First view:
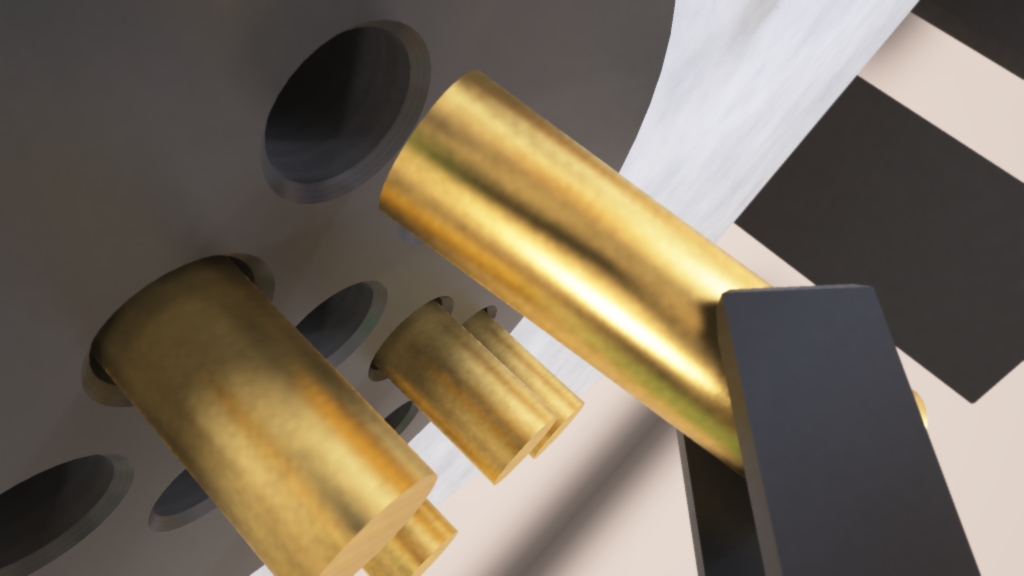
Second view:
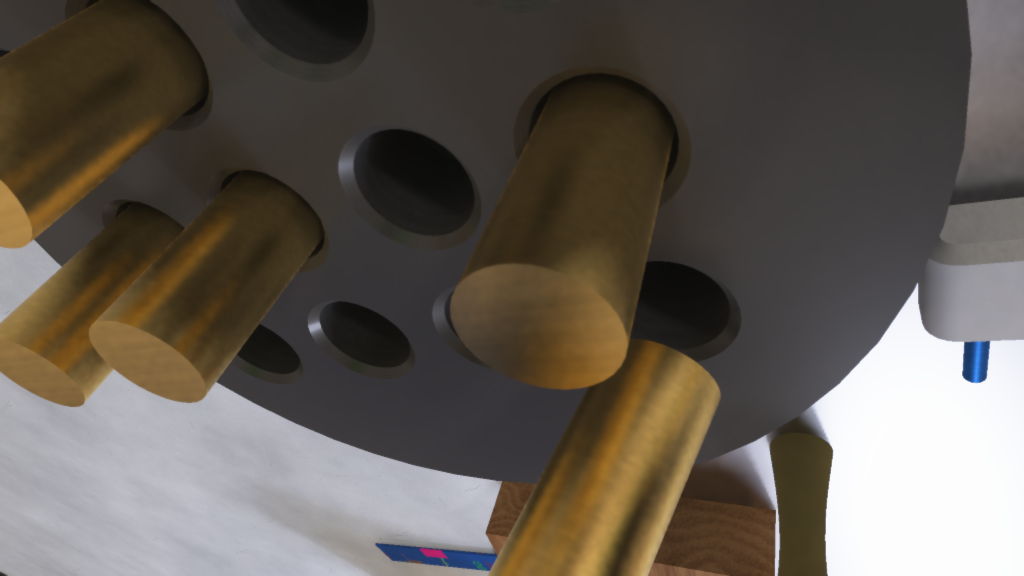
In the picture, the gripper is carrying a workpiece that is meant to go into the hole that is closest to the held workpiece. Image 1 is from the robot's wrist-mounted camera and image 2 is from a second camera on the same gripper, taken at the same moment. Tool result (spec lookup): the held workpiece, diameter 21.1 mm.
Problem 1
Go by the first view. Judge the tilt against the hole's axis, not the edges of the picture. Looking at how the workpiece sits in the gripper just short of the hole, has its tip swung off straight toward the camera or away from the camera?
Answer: Its tip has swung 16° toward the camera.
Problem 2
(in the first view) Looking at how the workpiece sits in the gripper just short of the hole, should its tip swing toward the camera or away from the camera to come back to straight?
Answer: Its tip should swing 16° away from the camera.
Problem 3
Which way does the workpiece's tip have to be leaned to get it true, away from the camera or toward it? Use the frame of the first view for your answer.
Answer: Away
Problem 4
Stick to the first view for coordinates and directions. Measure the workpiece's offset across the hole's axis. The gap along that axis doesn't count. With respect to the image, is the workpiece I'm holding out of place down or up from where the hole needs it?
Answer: up
